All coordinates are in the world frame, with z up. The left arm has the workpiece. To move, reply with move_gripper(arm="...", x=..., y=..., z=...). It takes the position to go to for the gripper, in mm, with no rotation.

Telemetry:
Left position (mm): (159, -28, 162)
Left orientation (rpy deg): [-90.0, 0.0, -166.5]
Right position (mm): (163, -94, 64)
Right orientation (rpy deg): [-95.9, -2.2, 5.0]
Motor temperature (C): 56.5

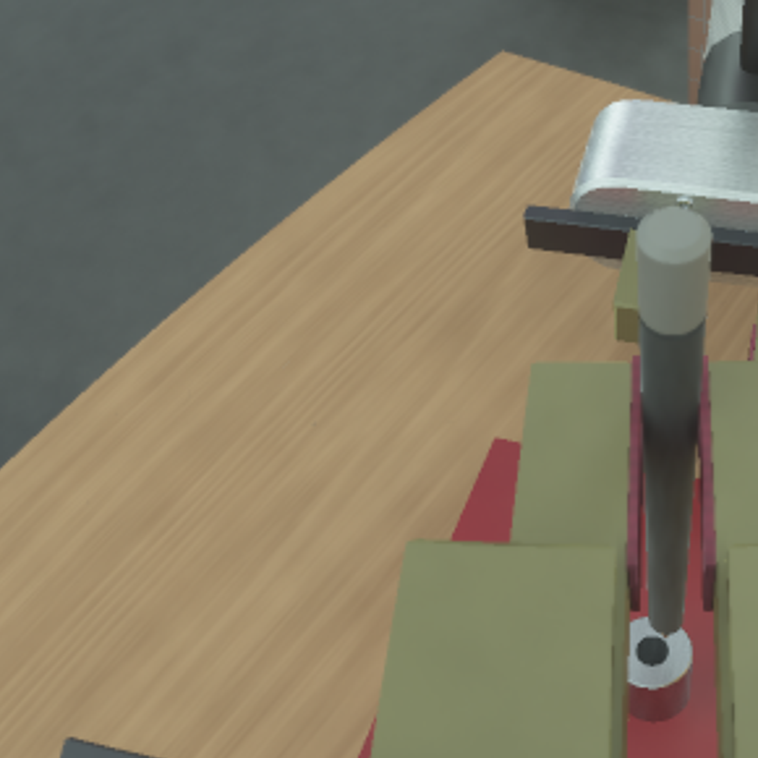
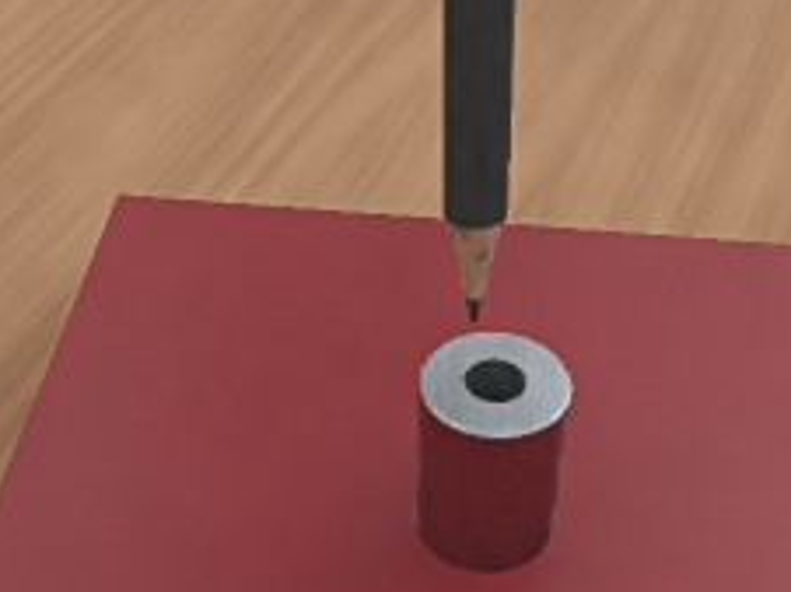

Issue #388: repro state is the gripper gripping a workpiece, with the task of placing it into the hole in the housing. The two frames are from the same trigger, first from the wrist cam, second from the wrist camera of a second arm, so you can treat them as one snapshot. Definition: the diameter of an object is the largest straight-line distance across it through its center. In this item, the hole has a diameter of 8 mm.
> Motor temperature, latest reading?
56.5 C

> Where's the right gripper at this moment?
(163, -94, 64)
